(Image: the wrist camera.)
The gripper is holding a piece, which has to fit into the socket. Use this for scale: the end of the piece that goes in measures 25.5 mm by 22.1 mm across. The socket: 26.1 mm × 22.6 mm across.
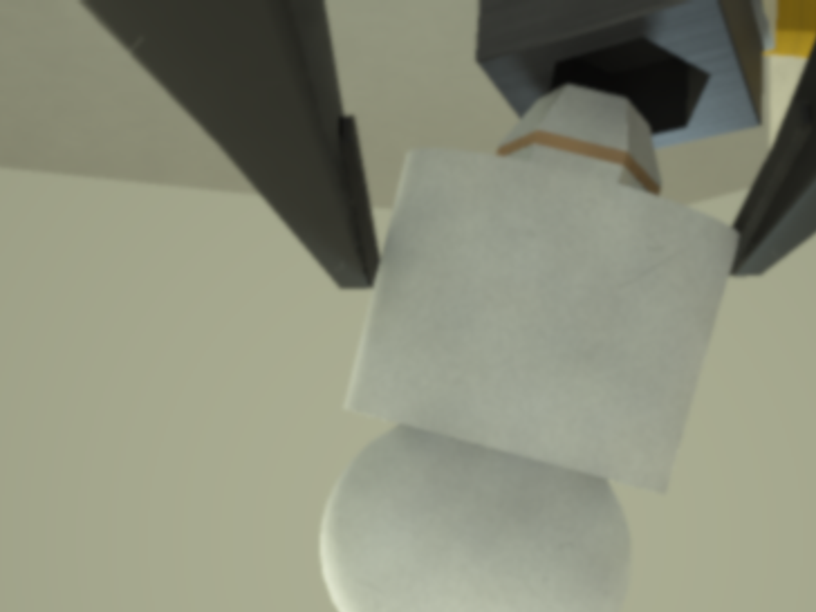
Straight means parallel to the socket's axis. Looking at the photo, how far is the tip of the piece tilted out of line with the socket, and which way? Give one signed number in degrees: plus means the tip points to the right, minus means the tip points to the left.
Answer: 13°

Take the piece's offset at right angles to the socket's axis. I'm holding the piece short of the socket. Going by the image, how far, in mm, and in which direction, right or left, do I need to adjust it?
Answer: 4.4 mm, right

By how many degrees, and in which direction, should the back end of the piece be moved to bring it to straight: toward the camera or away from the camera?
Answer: 11°, toward the camera
